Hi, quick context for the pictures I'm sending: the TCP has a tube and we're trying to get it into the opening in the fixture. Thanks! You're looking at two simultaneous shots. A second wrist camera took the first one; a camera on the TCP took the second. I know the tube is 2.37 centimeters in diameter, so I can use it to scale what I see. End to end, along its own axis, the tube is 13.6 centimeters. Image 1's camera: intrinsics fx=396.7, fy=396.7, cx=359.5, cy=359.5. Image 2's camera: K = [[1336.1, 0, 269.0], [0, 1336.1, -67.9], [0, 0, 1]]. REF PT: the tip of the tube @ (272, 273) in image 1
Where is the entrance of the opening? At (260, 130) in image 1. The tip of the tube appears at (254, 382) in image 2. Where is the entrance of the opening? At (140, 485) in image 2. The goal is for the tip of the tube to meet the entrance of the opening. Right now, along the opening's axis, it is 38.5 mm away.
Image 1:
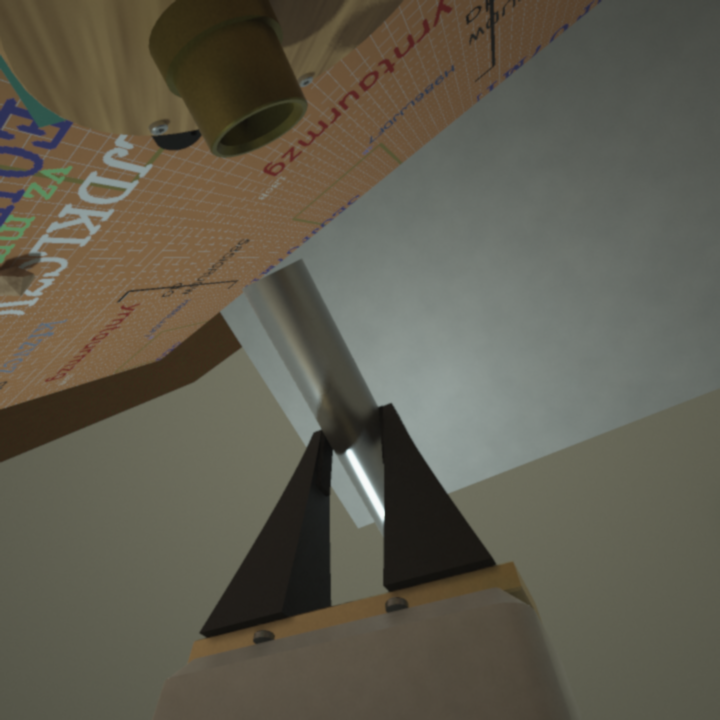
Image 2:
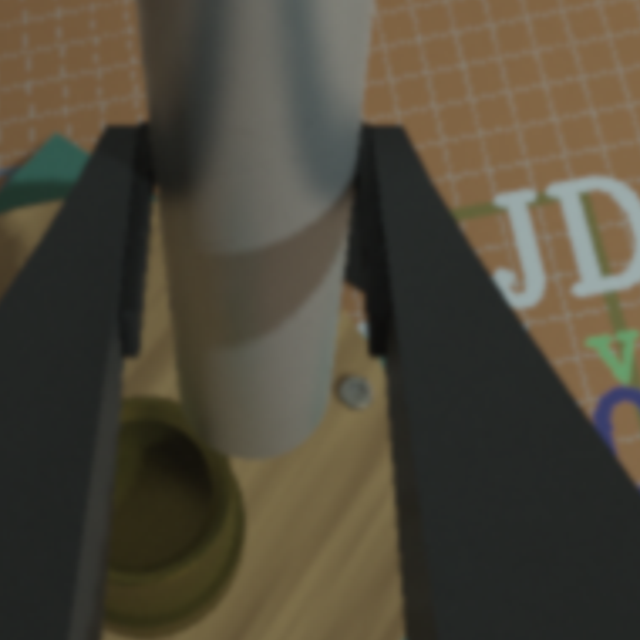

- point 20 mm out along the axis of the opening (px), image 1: (292, 194)
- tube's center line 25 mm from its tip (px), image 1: (305, 336)
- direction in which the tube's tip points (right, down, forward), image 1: [-0.44, -0.86, -0.27]
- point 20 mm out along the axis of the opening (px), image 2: (132, 445)
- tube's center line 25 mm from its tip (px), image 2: (254, 313)
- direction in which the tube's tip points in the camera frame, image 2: [-0.01, 0.65, 0.76]
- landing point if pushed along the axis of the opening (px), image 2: (253, 467)
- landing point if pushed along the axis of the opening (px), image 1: (212, 164)
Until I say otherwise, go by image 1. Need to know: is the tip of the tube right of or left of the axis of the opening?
left
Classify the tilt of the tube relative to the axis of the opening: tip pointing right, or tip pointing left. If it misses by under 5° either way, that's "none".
none
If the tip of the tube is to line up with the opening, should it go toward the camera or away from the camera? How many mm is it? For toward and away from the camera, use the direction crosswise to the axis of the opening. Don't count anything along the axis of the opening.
8.8 mm toward
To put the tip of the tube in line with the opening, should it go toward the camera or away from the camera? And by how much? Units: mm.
8.8 mm toward
